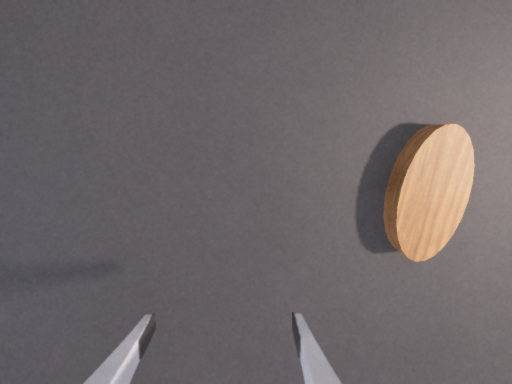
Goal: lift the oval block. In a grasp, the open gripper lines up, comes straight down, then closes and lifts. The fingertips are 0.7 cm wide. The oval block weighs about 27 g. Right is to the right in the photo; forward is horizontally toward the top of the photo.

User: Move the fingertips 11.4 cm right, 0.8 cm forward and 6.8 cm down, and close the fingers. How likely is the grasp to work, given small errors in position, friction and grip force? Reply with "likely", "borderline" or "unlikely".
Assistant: borderline

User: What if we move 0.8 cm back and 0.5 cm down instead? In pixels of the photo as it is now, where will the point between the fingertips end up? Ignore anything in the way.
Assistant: (225, 332)

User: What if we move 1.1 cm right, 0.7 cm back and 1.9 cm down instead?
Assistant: (251, 310)

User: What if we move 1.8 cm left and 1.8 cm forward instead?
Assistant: (176, 278)

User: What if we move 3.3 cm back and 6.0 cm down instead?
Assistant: (233, 315)
